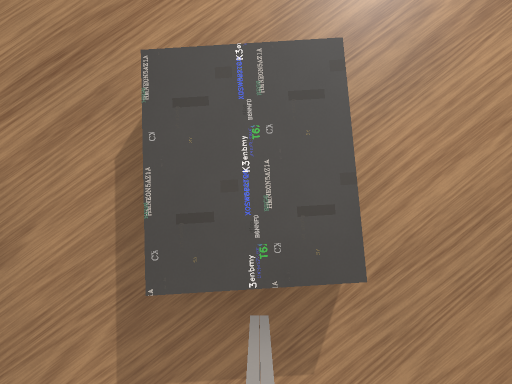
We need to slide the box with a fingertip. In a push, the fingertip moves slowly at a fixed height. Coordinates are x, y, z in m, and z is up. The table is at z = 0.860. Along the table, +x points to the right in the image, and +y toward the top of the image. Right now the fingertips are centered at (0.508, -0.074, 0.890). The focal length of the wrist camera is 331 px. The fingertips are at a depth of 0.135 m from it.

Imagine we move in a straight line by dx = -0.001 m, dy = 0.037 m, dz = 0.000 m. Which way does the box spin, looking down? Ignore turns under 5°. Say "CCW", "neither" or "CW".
neither

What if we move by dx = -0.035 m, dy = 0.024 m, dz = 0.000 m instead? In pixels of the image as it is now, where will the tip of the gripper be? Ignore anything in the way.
(175, 283)
